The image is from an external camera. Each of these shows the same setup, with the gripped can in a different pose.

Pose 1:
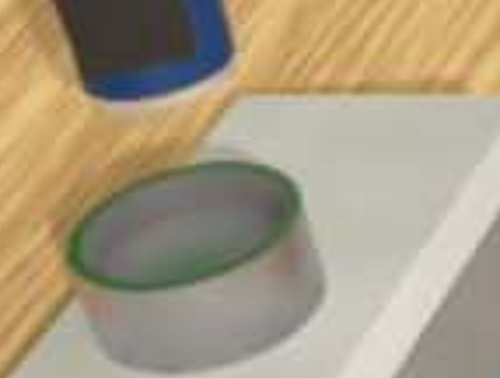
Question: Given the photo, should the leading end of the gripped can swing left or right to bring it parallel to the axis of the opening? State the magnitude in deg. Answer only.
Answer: right, 2.1°
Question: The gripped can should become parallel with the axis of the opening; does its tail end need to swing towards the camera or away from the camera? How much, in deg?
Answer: towards, 2.9°
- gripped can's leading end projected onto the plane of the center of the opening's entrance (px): (199, 197)

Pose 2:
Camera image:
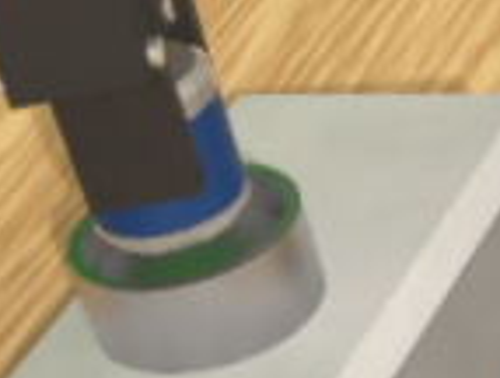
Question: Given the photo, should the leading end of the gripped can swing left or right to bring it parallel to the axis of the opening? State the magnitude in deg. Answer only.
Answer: 0.0°
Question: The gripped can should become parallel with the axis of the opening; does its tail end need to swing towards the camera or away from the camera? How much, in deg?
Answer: away, 0.1°
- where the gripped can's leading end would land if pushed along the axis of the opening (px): (181, 234)

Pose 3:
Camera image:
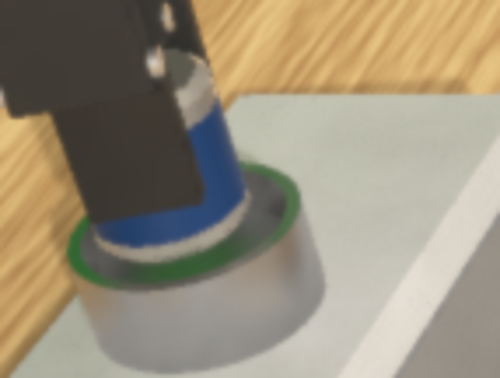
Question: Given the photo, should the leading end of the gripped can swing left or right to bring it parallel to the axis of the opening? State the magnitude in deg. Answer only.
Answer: right, 0.1°
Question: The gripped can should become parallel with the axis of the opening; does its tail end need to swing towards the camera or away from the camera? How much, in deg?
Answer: away, 0.1°
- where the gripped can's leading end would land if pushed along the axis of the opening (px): (178, 236)

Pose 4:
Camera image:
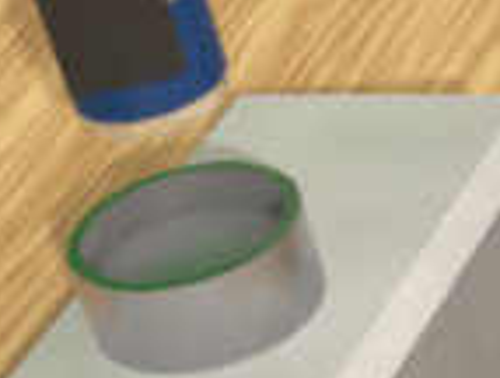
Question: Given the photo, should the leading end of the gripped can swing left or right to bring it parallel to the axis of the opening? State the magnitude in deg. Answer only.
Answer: left, 0.1°
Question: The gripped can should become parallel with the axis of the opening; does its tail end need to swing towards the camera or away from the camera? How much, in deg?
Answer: away, 0.3°
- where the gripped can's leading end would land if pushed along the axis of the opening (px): (192, 215)

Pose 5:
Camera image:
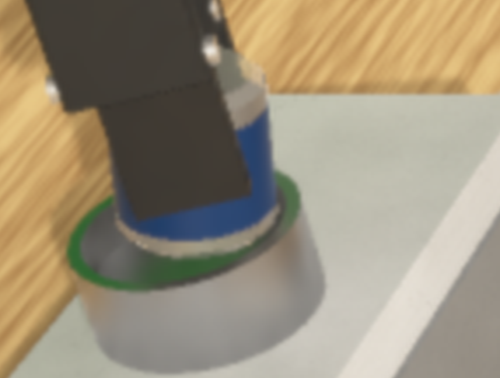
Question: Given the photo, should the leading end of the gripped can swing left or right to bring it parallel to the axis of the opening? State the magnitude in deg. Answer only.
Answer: right, 10.3°
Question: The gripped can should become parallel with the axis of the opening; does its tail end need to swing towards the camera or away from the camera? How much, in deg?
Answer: away, 0.2°
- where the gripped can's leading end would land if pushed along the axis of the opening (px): (200, 235)

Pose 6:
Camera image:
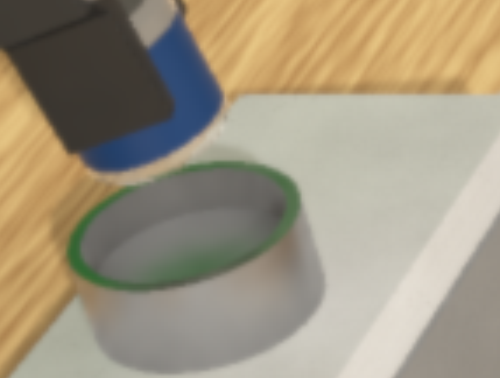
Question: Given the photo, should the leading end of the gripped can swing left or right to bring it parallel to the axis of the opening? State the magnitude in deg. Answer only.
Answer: left, 9.8°
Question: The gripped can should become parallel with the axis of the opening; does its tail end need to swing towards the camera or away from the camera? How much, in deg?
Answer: towards, 0.3°
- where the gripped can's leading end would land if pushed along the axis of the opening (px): (183, 211)

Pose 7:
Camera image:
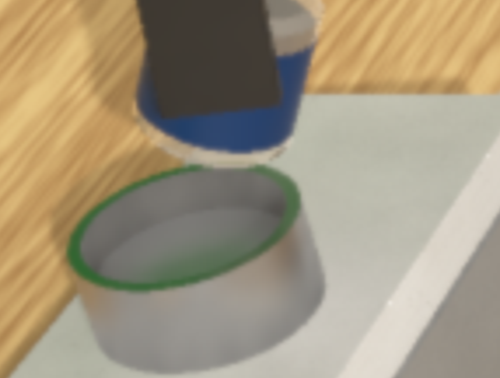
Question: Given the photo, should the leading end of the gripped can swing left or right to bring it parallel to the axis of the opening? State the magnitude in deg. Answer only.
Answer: right, 25.2°
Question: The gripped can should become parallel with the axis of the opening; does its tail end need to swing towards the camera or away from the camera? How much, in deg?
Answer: away, 7.0°
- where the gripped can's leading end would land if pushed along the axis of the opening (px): (234, 211)

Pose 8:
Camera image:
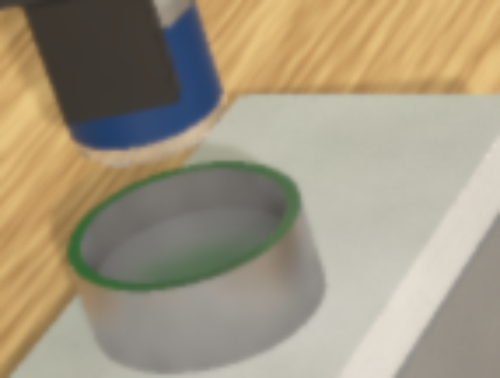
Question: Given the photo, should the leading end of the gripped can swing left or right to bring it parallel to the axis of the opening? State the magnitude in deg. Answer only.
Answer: 0.0°
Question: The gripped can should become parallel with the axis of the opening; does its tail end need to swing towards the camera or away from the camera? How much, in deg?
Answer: 0.0°
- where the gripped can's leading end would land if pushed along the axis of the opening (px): (181, 224)
